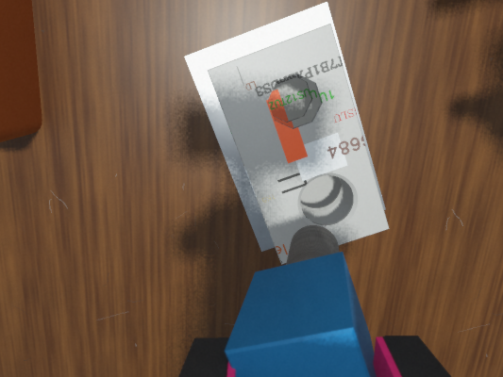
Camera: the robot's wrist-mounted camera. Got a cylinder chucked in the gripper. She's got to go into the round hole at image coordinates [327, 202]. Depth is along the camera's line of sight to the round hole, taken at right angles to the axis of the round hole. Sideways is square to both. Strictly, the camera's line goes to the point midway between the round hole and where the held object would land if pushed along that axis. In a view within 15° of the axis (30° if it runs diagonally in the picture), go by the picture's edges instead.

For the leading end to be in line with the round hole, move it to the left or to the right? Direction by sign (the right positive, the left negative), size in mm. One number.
+12.7
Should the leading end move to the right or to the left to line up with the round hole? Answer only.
right
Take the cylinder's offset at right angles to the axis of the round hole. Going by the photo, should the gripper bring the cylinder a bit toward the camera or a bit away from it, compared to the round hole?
A bit toward the camera, 8.4 mm.
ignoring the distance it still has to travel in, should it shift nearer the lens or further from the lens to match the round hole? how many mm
nearer the lens, 8.4 mm
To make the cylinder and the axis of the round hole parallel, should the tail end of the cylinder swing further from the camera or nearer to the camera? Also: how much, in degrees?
10° further
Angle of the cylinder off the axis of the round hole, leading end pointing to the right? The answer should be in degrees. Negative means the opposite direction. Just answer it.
+9
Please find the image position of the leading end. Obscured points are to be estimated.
(314,245)
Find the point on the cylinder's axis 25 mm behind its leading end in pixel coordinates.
(312,277)
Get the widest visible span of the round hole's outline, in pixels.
54
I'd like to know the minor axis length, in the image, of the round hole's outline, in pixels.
49
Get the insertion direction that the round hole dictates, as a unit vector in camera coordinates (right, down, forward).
[-0.02, -0.25, 0.97]
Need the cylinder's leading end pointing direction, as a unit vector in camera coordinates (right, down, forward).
[0.20, -0.17, 0.97]
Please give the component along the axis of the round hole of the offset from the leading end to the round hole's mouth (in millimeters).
11.7
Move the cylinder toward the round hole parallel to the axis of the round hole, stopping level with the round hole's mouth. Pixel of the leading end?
(308,232)
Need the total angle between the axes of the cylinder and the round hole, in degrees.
13
